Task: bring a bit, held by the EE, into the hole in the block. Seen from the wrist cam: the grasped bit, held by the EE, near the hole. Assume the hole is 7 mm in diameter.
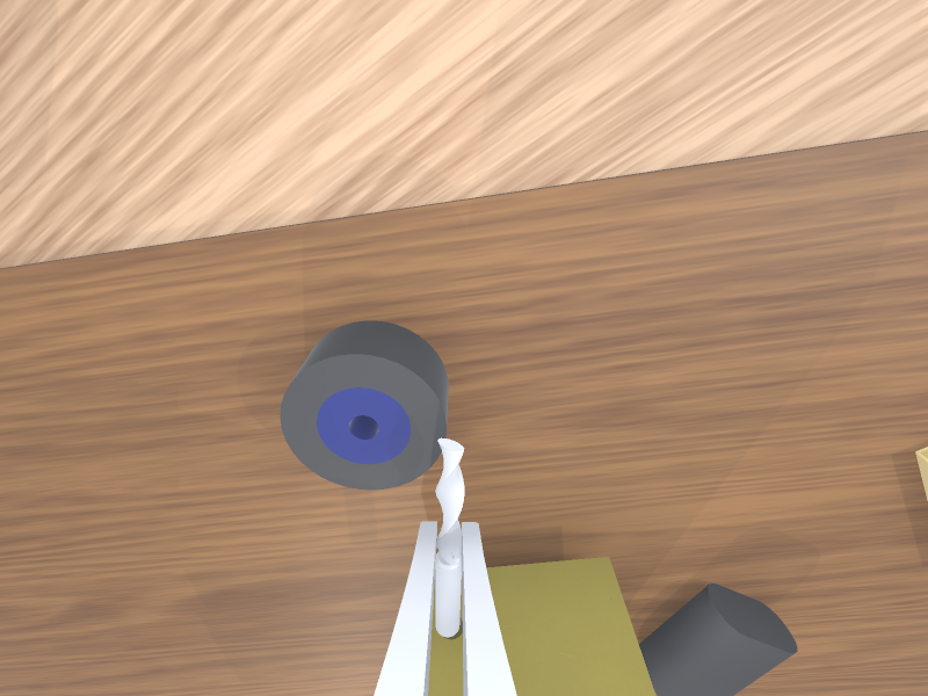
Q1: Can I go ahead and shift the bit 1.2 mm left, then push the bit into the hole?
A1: Not yet. That move goes the wrong way. Swing the bit's back end 9 degrees left and 3 degrees farther from the camera, pivoting on its leading end. Move the bit 1.2 mm right. Then push it straight in.
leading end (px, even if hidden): (447, 626)
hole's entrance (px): (452, 626)
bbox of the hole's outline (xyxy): [440, 614, 464, 639]
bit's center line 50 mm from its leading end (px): (449, 494)
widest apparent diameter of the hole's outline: 26 px
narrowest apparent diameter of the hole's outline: 23 px
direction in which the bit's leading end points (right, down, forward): [-0.02, 0.89, 0.45]
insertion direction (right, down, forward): [0.14, 0.88, 0.45]
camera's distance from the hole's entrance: 15.0 cm
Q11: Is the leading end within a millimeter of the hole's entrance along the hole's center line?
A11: yes
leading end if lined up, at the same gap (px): (451, 625)
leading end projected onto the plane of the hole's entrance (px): (448, 628)
